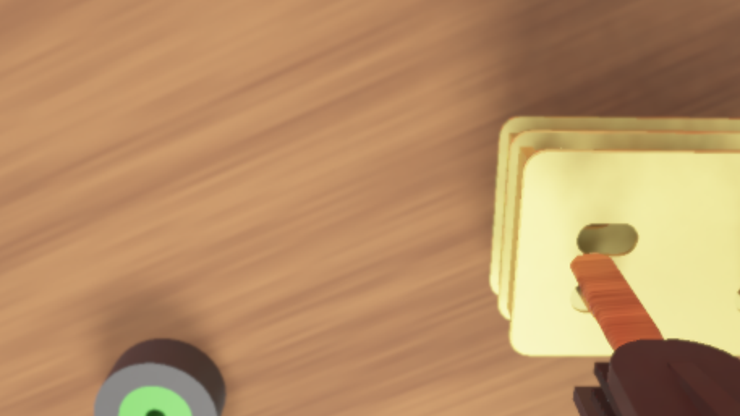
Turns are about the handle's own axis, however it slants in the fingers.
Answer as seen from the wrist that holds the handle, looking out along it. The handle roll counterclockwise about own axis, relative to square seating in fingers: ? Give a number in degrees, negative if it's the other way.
6
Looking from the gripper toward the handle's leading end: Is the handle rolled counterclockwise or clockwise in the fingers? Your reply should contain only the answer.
Counterclockwise
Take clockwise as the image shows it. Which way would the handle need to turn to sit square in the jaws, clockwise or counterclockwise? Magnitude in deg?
6 deg clockwise
